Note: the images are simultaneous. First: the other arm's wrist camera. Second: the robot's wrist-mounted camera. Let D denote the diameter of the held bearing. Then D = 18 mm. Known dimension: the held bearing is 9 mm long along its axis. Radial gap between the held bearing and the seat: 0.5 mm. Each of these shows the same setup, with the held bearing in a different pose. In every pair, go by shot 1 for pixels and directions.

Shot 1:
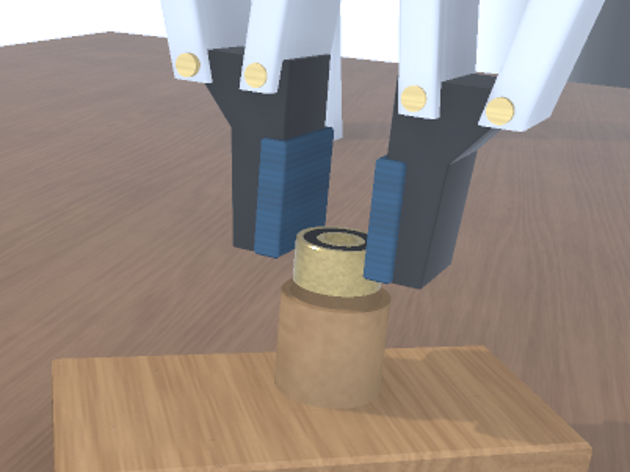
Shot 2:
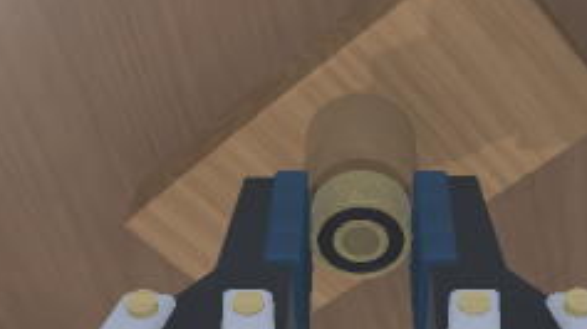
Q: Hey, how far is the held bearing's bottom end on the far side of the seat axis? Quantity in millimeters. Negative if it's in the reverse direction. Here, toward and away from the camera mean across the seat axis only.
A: -0.3
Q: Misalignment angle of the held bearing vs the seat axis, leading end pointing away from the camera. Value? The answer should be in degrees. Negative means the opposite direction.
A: 0.1
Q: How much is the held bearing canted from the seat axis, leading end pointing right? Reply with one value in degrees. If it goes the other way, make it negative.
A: -0.1
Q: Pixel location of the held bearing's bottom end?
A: [336, 281]
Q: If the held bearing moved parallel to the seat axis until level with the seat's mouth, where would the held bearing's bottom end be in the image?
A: [335, 293]
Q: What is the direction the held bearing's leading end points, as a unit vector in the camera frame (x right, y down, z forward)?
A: [-0.08, 0.93, 0.35]

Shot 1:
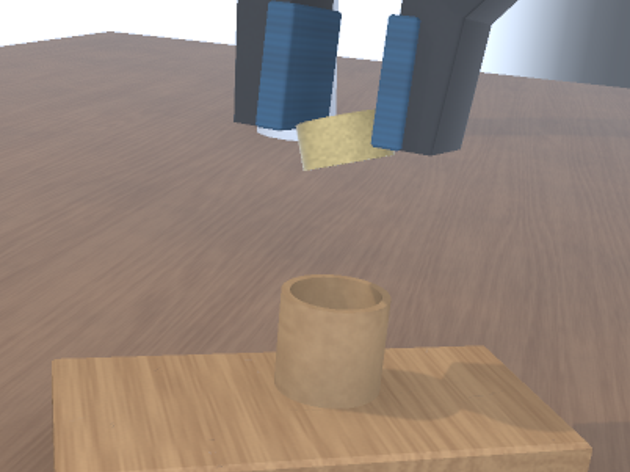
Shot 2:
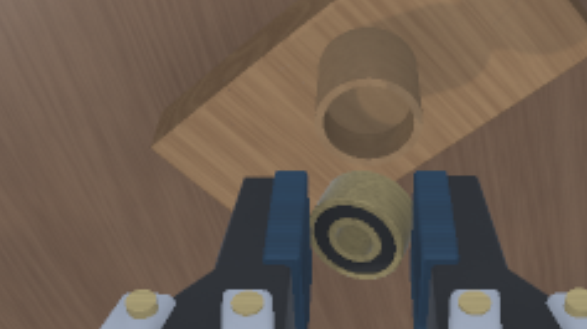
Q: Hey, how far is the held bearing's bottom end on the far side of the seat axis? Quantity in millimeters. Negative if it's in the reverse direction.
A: -0.2
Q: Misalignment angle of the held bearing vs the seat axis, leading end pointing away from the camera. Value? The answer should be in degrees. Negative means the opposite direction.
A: -12.1
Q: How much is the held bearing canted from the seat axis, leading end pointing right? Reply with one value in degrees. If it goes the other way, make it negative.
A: 15.4
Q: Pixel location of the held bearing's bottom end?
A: [349, 163]
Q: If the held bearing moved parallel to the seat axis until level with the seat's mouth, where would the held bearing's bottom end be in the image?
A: [335, 293]
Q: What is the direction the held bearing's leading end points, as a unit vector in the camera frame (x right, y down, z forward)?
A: [0.17, 0.98, 0.13]

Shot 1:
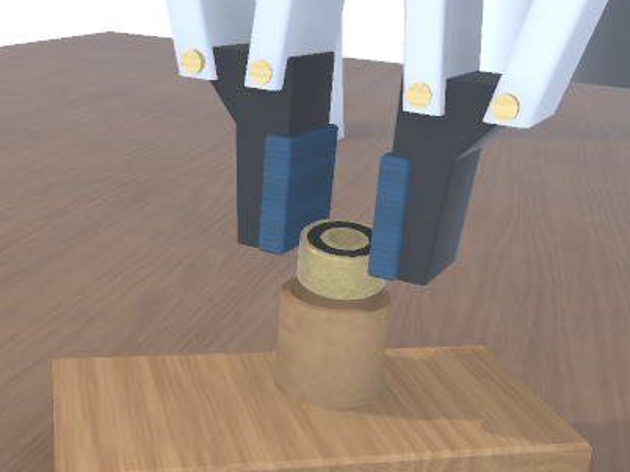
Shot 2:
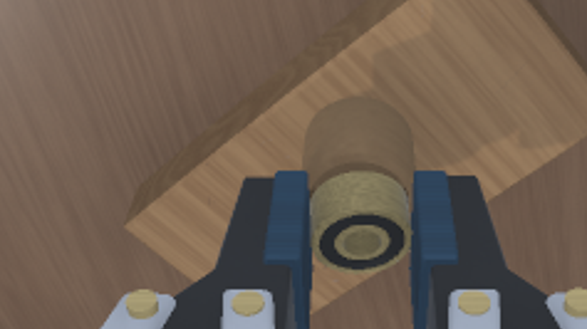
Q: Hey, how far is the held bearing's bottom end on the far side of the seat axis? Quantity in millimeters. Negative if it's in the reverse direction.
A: 1.6
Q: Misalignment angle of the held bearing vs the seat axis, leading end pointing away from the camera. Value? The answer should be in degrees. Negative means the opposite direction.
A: 10.9
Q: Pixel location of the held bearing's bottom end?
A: [340, 276]
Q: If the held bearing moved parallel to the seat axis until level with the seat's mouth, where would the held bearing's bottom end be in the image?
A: [339, 290]
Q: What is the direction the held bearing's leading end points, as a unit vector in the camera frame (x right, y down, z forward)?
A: [-0.07, 0.85, 0.52]
